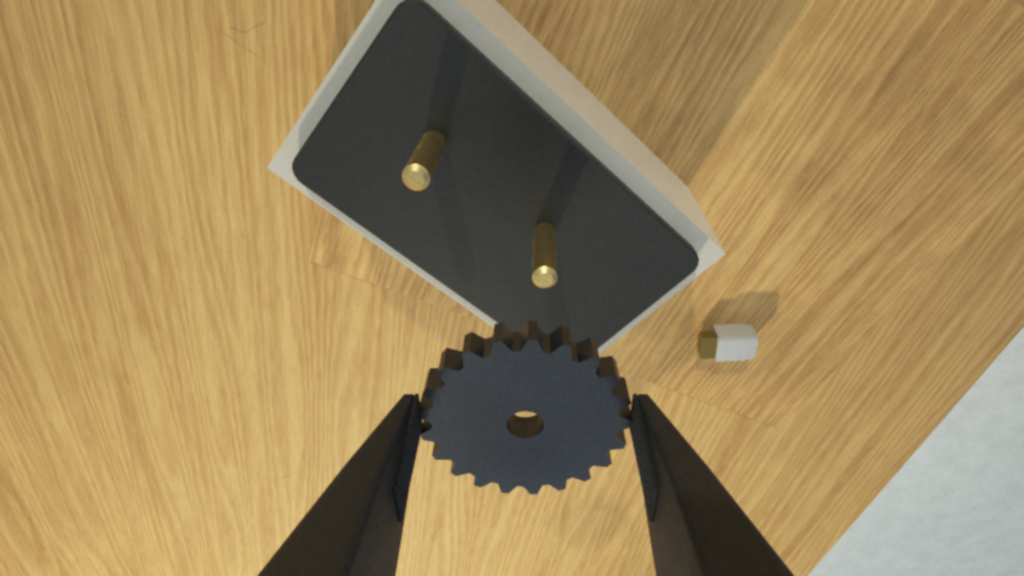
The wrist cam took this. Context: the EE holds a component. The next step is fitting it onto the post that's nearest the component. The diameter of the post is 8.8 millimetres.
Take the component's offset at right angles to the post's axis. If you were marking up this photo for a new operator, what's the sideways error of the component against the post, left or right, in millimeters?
Left, 5 mm
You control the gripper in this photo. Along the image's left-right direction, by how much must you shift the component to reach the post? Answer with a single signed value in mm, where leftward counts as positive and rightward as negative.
-5 mm
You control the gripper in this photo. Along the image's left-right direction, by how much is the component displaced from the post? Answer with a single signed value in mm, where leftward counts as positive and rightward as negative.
+5 mm
